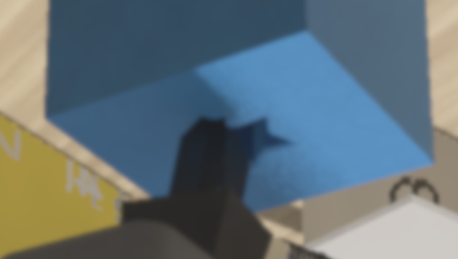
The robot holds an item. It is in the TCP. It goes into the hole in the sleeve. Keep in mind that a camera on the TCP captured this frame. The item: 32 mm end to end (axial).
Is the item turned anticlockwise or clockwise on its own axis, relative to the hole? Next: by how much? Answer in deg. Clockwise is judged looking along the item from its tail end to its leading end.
Clockwise, 2 degrees
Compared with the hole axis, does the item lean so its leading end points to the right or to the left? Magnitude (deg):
Right, 10 degrees
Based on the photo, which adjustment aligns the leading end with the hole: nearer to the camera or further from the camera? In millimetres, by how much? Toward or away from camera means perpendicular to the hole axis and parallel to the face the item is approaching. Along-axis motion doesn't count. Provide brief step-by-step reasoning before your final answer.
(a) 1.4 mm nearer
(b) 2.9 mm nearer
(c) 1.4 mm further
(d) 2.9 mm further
Leading end at [216, 126], hole at [244, 142]
Gap along the axis ≈ 0.4 mm
Pushed straight in, it lands at [216, 121]
Its miss has a component of 21.2 px nearer to the camera
Scale that way ≈ 7.38 px/mm
Offset = 21.2 / 7.38 = 2.9 mm
So: d
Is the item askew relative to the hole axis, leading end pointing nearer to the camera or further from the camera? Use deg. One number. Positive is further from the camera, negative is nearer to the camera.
2
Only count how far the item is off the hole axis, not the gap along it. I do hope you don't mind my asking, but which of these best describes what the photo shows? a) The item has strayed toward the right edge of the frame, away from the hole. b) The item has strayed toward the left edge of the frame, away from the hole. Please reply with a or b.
b
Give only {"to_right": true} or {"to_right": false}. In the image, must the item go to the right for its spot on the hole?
{"to_right": true}
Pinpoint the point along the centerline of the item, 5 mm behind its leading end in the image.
[203, 190]
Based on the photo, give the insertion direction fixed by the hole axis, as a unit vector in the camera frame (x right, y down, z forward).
[0.01, -0.95, 0.32]
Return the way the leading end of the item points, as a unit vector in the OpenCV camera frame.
[0.18, -0.92, 0.34]
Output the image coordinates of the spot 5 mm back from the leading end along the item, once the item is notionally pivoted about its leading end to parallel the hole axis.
[216, 192]
